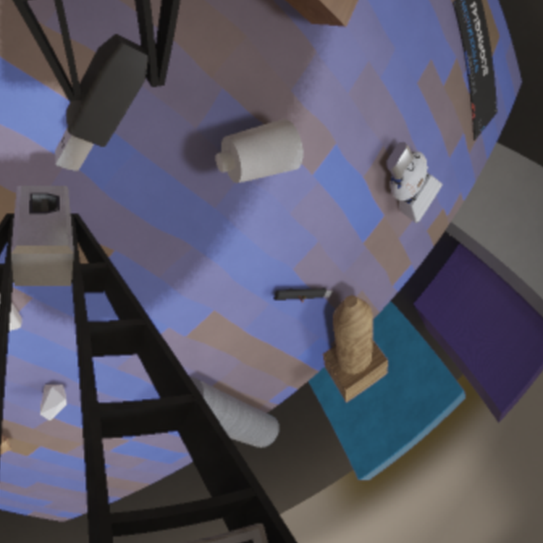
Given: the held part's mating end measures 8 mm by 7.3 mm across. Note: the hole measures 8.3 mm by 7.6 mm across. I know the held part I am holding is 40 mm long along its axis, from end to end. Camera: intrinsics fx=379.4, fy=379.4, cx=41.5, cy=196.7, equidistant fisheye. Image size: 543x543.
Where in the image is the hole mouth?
(44, 203)
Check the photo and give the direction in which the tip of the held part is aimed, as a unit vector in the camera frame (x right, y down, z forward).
[-0.39, 0.71, 0.58]
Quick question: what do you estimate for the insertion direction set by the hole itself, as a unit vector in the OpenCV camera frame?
[0.00, 0.78, 0.62]
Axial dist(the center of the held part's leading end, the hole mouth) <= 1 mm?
No
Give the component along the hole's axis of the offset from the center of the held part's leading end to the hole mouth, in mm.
13.5 mm
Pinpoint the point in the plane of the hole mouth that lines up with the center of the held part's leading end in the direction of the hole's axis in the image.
(64, 197)
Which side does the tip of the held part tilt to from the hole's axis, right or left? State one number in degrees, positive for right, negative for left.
-23
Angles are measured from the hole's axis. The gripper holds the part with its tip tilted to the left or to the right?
The tip is tilted to the left.
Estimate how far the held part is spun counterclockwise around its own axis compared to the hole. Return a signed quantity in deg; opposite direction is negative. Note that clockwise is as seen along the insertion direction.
0
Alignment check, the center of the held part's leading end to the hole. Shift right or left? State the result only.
Left
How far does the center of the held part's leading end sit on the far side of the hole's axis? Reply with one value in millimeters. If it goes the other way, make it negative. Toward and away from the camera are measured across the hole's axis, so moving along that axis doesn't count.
3.2
